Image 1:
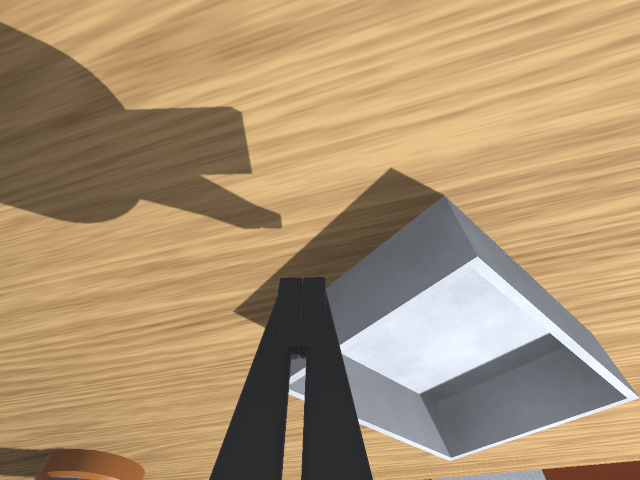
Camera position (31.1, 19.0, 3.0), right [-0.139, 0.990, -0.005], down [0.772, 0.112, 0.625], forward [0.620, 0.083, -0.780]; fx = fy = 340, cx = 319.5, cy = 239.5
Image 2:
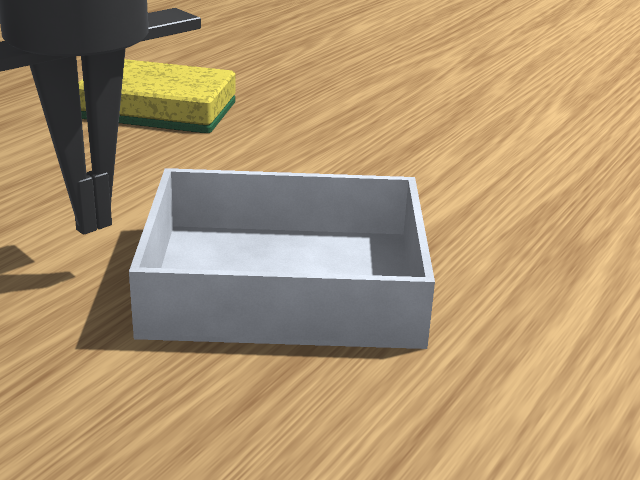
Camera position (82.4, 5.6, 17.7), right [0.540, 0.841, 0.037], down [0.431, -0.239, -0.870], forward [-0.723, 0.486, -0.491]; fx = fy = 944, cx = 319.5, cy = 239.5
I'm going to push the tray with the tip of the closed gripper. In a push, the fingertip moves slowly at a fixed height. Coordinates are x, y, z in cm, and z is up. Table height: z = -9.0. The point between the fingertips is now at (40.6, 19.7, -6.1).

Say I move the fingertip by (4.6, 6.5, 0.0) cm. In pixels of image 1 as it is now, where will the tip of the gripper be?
(425, 363)

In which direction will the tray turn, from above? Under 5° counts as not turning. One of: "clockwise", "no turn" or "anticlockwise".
no turn
